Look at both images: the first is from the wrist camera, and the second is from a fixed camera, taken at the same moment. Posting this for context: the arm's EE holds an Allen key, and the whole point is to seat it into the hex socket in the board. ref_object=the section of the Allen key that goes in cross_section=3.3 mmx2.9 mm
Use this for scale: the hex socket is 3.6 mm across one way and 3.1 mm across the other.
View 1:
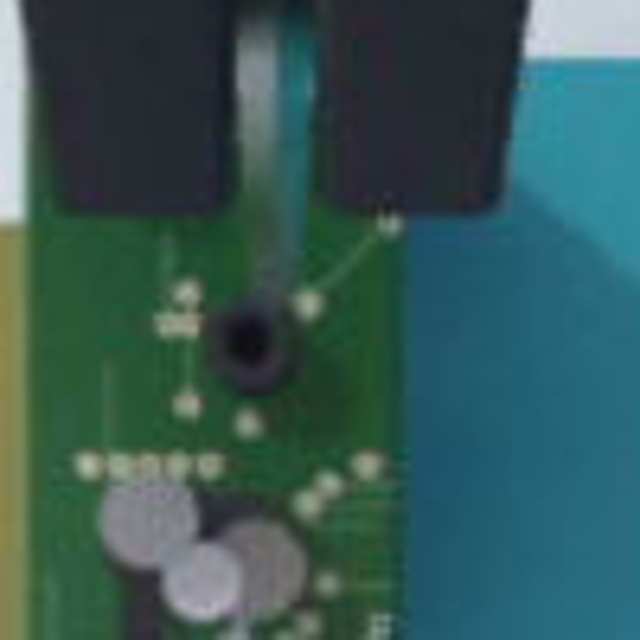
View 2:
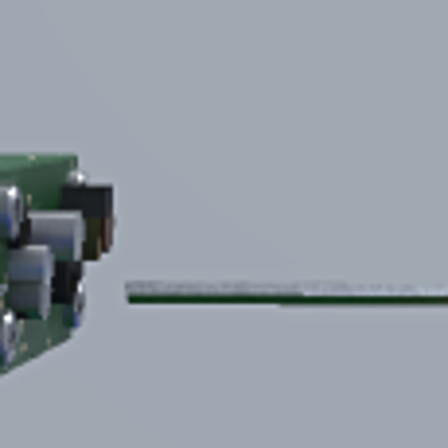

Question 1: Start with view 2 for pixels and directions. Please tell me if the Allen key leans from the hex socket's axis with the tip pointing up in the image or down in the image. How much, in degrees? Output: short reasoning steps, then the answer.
Tip at (127, 292)
30 mm back along its center line: (344, 294)
If it were straight, that would be at (344, 294)
The difference has a component of 0.0 px down in the image
At about 7.4 px/mm, that's 0.0 / 7.4 = 0.0 mm
Its tail end leans asin(0.0 / 30) = 0° that way
Final answer: 0 deg
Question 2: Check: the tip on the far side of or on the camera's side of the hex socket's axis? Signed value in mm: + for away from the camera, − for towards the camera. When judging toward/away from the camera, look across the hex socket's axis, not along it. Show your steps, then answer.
Tip at (127, 292), hex socket at (74, 280)
Gap along the axis ≈ 7.0 mm
Pushed straight in, it lands at (77, 291)
Its miss has a component of 3.6 px away from the camera
Scale that way ≈ 1.4 px/mm
Offset = 3.6 / 1.4 = 2.6 mm
Final answer: 2.6
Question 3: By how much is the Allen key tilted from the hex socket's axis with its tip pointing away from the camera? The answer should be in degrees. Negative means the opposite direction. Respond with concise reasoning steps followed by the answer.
If it were straight, the Allen key would be seen about 80° from end-on
It's seen about 80° from end-on
Its tail end leans 80 - 80 = 0°
Final answer: 0
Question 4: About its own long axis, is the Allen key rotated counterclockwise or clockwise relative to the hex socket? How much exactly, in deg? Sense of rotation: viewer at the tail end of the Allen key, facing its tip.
Unclear from this view: somewhere between 7 deg clockwise and 24 deg counterclockwise. I'd look again from closer, or from another side.
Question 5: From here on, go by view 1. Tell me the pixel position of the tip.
(274, 288)
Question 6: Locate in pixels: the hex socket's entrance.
(248, 341)
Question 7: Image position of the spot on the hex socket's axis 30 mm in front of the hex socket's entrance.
(241, 263)
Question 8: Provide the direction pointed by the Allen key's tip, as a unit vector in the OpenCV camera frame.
[0.00, -0.07, 1.00]
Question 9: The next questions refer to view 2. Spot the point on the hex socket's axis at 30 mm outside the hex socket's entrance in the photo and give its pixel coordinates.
(292, 282)
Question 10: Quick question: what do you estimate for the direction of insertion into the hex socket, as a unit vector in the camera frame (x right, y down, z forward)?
[-1.00, -0.01, 0.01]
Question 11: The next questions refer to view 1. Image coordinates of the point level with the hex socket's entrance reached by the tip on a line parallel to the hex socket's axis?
(274, 305)
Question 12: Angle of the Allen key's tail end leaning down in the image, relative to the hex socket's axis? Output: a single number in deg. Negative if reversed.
0
